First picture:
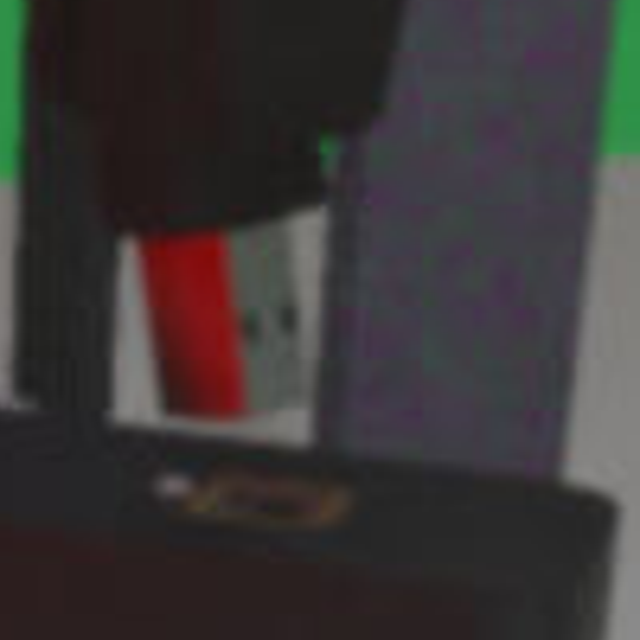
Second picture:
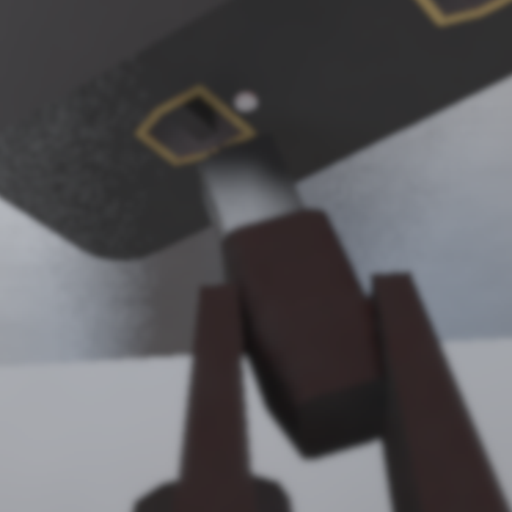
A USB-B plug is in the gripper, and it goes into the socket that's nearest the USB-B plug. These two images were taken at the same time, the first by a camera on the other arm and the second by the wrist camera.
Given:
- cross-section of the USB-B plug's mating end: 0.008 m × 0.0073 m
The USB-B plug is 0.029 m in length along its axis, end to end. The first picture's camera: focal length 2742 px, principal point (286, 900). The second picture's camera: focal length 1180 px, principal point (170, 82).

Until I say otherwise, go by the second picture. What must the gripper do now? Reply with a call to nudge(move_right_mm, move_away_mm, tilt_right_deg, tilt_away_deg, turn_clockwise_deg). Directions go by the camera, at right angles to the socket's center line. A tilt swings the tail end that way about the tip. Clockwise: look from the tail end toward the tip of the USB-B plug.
nudge(-3.8, -0.6, -10, 6, -32)

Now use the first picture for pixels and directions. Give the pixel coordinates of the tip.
(242, 408)

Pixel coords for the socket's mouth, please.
(271, 501)

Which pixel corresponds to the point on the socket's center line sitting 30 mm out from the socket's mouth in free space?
(305, 21)

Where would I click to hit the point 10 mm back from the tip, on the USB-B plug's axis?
(221, 254)

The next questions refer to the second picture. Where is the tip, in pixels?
(236, 168)

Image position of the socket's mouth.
(191, 129)

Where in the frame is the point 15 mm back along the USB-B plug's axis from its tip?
(285, 284)

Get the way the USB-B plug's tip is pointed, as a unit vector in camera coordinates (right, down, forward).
[-0.25, -0.63, 0.73]

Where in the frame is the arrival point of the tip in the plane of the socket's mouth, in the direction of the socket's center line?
(229, 127)

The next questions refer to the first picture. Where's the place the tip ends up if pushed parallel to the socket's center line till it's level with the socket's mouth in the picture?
(237, 487)
